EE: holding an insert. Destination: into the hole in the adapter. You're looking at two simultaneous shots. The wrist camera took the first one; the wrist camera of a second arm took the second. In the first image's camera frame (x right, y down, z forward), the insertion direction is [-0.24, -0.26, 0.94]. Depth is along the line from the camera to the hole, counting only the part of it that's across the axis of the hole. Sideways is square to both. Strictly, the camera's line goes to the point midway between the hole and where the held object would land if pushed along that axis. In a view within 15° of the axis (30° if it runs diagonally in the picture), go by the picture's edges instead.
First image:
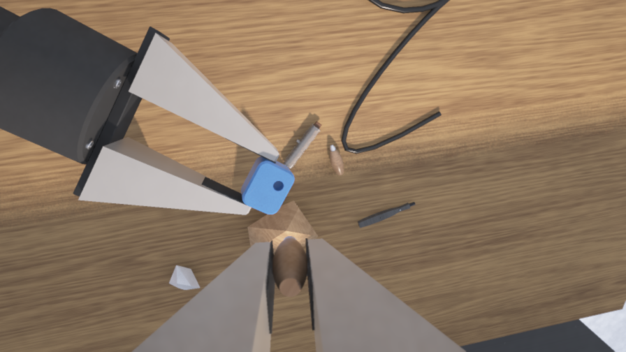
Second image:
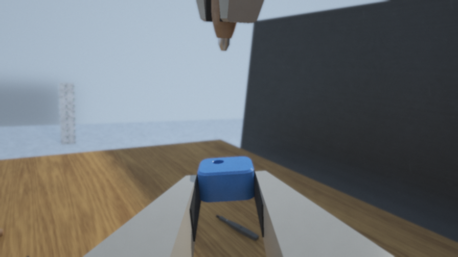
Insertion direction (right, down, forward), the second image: [0.06, 0.97, 0.23]
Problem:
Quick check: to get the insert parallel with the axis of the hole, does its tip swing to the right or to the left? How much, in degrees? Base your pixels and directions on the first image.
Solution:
Left, 9.6°
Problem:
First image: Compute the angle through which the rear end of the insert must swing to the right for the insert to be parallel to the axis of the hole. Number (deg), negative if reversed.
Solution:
9.6
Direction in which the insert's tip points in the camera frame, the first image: [-0.07, -0.29, 0.96]
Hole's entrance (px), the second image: (218, 161)
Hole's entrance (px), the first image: (278, 185)
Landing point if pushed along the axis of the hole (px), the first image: (272, 195)
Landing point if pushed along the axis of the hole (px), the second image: (230, 161)
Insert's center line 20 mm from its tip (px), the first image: (290, 262)
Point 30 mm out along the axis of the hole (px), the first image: (286, 202)
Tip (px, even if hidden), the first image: (289, 238)
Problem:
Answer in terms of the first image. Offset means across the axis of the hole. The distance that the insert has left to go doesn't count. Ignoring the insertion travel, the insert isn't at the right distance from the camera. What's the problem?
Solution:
It's too far from the camera.
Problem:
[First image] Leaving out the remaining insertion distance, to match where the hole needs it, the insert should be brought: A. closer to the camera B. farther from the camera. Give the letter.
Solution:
A
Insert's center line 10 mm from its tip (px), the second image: (224, 29)
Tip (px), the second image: (223, 50)
